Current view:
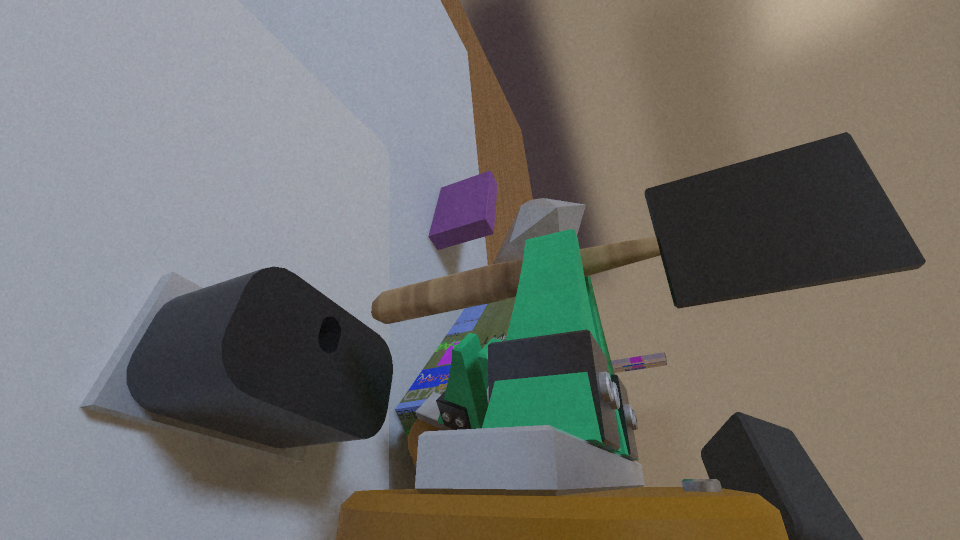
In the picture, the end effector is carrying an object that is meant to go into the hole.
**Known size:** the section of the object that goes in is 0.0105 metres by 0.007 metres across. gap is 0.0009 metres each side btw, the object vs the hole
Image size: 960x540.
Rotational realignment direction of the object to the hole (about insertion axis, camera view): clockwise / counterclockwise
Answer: clockwise
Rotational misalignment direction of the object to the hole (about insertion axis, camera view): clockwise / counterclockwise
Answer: counterclockwise
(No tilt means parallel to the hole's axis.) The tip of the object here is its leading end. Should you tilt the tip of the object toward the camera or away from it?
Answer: toward
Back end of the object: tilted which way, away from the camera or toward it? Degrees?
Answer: Toward the camera, 4°
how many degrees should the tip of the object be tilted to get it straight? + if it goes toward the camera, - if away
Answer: +4°
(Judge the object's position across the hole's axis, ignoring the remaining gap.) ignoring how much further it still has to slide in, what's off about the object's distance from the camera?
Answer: it's too far
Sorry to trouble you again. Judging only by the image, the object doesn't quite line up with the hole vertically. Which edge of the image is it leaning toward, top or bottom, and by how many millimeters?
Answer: Top, 4.3 mm
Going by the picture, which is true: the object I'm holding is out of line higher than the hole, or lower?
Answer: higher
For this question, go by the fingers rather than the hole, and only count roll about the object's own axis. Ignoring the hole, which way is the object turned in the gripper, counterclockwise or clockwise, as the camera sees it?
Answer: It's turned counterclockwise in the gripper.
